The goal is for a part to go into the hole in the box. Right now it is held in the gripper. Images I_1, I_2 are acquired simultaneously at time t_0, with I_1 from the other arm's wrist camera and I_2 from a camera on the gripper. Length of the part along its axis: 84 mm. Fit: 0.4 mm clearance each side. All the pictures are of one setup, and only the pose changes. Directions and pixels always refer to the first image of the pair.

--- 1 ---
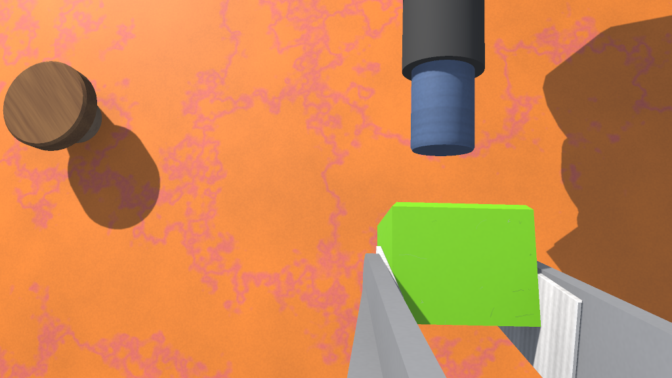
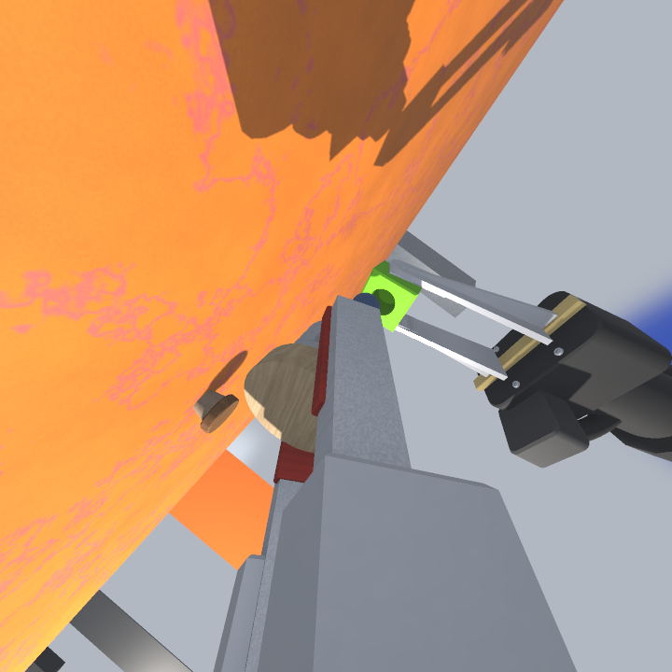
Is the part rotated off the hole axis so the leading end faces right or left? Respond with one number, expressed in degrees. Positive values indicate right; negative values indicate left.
-2
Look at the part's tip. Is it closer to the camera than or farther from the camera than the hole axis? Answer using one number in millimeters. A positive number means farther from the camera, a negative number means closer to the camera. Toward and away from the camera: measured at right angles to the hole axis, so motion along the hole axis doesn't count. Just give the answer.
+5.1
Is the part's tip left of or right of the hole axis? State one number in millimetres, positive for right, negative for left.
+0.5
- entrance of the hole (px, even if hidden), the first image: [441, 214]
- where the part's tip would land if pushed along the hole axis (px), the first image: [443, 217]
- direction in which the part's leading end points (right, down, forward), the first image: [-0.03, 0.99, -0.11]

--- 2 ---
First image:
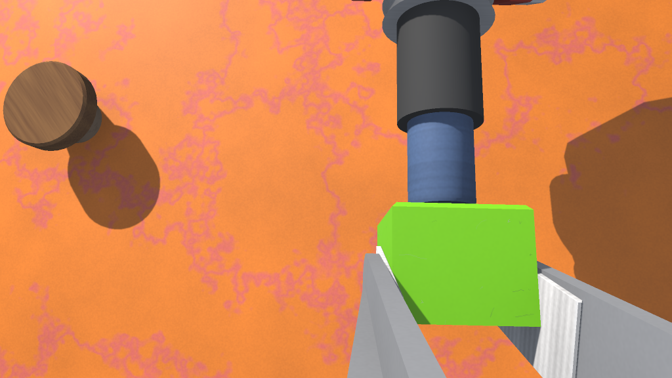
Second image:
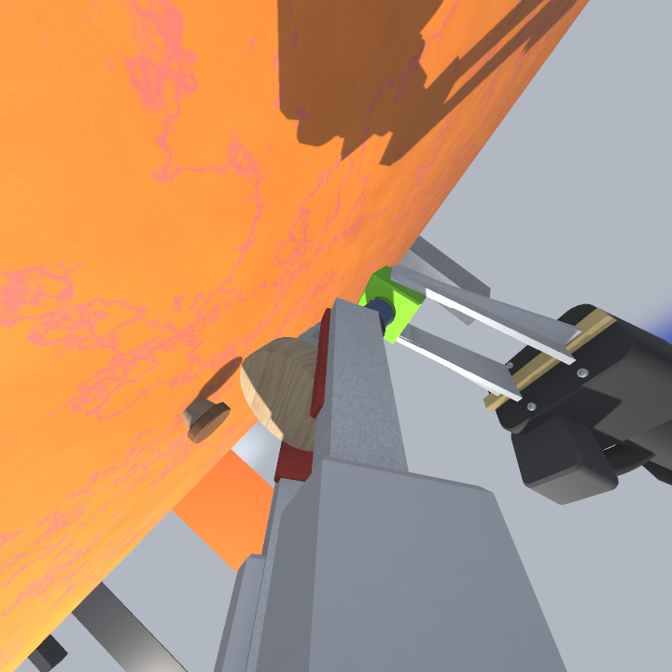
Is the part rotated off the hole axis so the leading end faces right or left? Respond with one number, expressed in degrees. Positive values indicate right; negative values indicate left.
0
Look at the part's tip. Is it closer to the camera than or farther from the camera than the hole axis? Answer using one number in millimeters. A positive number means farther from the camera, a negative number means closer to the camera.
0.0
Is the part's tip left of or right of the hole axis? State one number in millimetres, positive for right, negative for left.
0.0
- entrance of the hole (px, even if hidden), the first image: [441, 214]
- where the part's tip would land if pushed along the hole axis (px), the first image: [441, 214]
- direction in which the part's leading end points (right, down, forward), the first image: [-0.02, 0.98, -0.21]

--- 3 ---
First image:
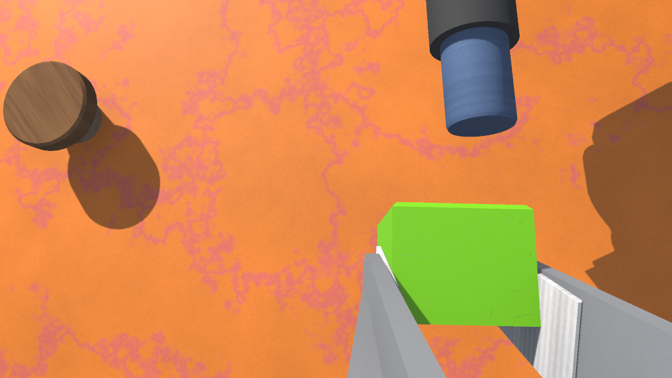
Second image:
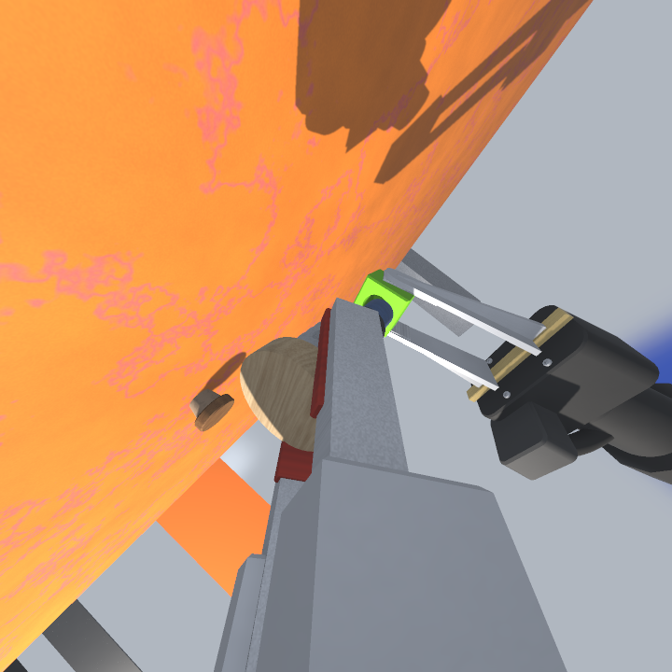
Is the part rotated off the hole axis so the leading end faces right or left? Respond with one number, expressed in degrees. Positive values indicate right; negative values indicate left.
+3
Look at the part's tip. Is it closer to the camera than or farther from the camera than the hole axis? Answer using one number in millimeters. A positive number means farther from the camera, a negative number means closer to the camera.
-4.5
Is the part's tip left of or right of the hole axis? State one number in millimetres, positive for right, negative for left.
+10.0
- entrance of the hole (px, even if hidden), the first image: [441, 214]
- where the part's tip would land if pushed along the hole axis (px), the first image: [484, 210]
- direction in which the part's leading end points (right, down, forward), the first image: [0.03, 0.98, -0.20]

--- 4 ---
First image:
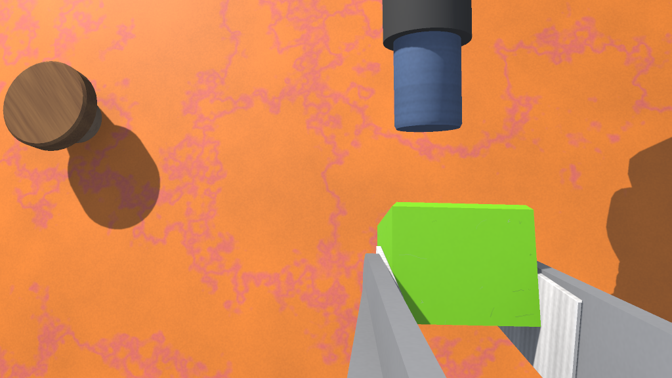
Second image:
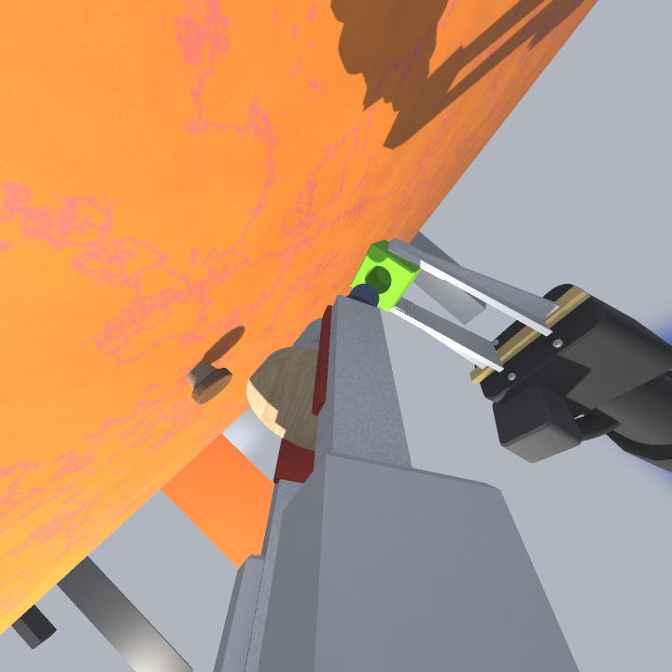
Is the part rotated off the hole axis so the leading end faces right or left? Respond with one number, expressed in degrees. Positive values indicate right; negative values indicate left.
0
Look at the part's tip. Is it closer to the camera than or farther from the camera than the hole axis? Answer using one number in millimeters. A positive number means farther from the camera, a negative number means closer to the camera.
-3.6
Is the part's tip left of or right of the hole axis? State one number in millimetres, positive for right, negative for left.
-3.0
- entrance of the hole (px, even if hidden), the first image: [441, 214]
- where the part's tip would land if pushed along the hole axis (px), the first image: [429, 212]
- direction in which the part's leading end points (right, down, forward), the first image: [0.01, 1.00, 0.00]

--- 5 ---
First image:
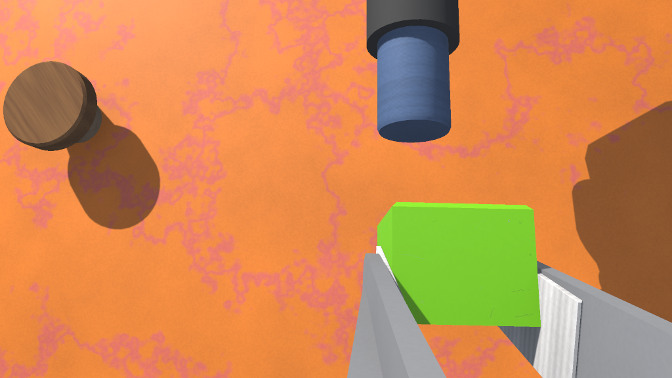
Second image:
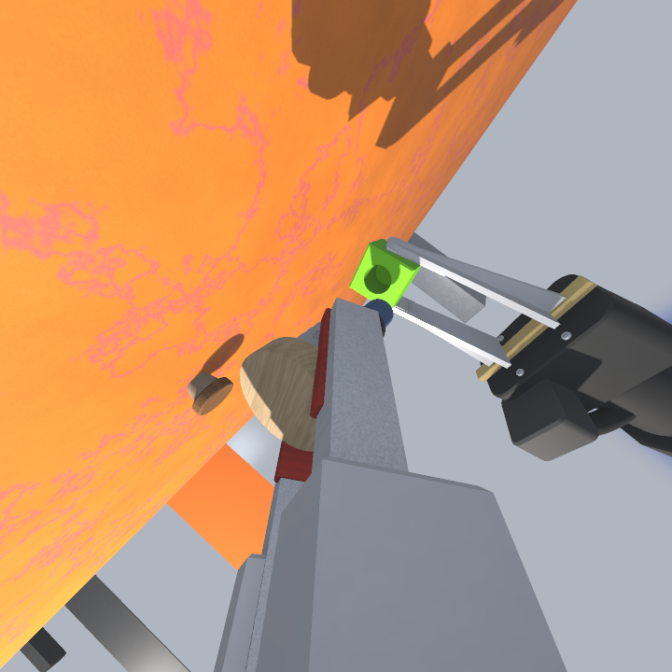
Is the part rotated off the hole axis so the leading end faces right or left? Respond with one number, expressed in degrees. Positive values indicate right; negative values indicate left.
0
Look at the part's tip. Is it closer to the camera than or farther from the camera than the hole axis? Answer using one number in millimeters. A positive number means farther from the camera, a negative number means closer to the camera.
-15.0
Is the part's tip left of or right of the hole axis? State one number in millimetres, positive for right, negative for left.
-6.2
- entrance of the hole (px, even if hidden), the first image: [441, 214]
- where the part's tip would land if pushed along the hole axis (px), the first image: [414, 203]
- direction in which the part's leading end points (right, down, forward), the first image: [-0.02, 0.98, -0.22]
